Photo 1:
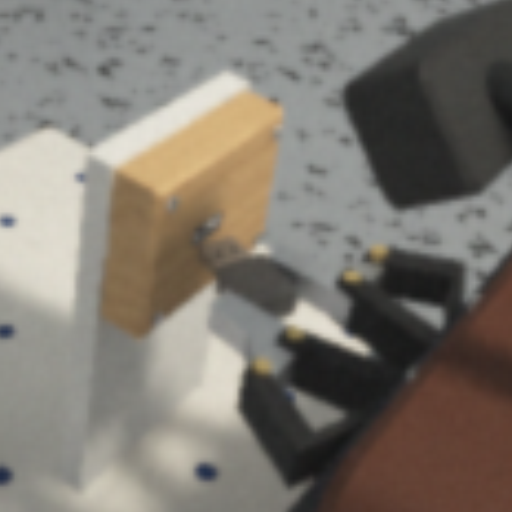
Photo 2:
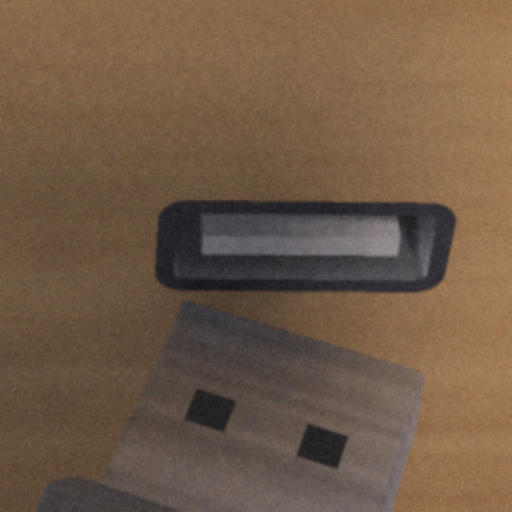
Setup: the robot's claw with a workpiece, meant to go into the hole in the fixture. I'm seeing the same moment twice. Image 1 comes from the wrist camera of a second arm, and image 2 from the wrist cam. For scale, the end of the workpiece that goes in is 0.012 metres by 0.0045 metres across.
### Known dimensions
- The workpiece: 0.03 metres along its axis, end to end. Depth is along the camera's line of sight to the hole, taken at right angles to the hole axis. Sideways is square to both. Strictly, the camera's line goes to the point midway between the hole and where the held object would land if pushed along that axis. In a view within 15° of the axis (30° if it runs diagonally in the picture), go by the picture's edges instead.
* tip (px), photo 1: x=214, y=246
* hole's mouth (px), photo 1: x=207, y=229
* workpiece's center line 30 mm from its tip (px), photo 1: x=275, y=309
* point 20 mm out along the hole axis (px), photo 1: x=265, y=260
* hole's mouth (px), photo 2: x=303, y=247
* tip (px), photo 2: x=299, y=361
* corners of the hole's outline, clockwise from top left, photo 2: x=177, y=212, x=438, y=215, x=425, y=280, x=172, y=278
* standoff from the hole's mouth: 3.4 mm
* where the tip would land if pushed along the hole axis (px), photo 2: x=294, y=304
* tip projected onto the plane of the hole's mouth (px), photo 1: x=205, y=241
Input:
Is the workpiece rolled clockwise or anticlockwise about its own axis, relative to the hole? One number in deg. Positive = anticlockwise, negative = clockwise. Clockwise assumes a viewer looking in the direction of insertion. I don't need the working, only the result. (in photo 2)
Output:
+2
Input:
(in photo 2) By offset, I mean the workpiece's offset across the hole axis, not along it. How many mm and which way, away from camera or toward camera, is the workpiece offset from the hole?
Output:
4.3 mm away from the camera.
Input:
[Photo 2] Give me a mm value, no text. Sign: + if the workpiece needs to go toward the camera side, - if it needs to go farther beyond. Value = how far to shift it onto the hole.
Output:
4.3
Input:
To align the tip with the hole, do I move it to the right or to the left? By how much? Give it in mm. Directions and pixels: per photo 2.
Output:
right, 0.8 mm
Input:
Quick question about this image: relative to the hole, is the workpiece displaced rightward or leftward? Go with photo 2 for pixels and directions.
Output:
It's displaced leftward.
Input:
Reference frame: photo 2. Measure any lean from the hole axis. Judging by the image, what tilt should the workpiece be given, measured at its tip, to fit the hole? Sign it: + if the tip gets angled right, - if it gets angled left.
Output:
-21°
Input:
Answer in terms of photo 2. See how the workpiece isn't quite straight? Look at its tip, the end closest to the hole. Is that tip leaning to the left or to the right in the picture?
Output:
Right
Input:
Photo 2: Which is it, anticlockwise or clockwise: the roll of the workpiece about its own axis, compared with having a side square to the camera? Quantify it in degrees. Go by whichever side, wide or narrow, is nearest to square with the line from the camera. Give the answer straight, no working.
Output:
anticlockwise, 10°
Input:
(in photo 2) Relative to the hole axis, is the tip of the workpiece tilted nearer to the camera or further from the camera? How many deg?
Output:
further, 5°
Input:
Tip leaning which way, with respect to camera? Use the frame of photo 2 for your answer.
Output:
Away from the camera.
